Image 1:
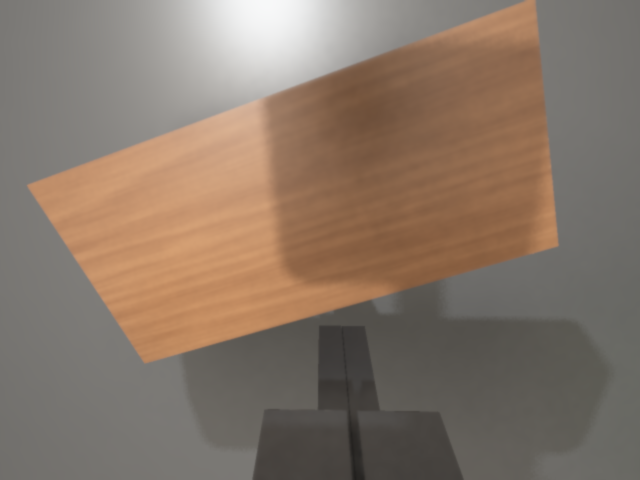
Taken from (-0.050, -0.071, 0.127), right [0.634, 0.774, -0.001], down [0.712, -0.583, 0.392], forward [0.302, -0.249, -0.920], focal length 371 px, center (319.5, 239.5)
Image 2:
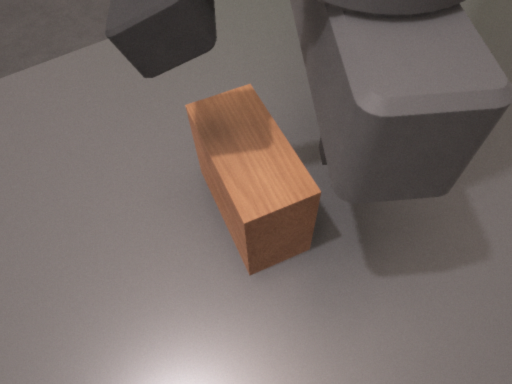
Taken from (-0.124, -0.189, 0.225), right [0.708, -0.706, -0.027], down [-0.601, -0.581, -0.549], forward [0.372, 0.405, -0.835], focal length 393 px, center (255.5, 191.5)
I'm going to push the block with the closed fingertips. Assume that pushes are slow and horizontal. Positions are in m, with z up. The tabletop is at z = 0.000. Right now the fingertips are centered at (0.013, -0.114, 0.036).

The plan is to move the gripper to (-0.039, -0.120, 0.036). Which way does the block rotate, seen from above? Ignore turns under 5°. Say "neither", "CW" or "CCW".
CW
